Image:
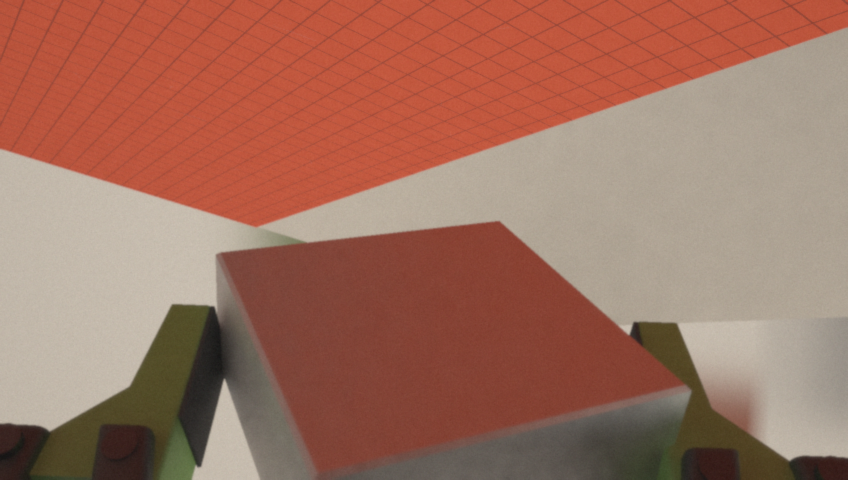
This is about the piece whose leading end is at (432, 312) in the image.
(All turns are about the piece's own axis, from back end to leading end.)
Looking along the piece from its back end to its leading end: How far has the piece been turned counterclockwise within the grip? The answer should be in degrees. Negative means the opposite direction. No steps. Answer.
-26
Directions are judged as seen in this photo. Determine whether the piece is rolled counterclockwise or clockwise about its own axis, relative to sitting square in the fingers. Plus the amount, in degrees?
26° counterclockwise
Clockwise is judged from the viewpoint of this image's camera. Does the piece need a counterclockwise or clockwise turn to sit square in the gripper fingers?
clockwise
